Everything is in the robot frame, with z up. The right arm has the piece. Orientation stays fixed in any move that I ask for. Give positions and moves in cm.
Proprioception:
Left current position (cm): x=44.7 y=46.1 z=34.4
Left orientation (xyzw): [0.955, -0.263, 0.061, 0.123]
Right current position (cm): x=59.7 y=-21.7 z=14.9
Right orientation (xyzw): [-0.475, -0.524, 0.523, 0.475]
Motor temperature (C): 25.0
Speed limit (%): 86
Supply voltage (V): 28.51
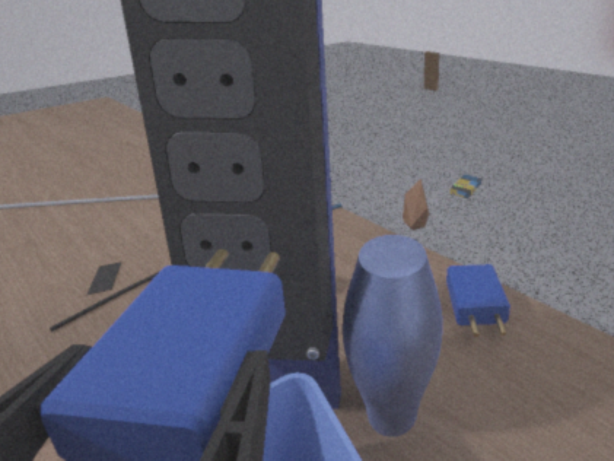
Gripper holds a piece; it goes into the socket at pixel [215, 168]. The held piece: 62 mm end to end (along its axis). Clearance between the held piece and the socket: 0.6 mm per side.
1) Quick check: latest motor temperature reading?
25.0 C

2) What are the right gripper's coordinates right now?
x=59.7 y=-21.7 z=14.9
